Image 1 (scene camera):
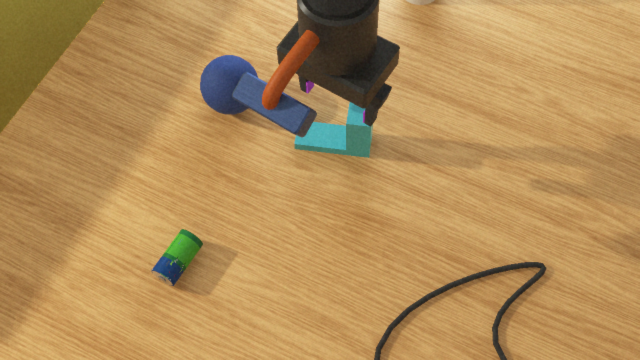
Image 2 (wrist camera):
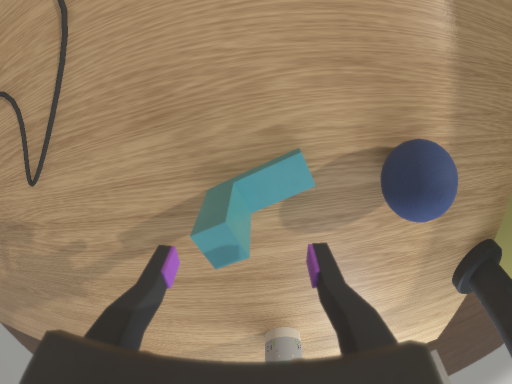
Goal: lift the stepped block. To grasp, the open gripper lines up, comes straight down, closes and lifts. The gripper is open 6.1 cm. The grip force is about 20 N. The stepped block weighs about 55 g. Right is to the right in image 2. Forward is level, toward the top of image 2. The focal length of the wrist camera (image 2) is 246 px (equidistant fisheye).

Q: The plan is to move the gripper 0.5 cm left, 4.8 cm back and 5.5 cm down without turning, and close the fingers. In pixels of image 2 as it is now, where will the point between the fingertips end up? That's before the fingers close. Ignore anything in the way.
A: (240, 254)

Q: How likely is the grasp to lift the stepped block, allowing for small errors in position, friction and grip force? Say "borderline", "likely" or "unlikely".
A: unlikely
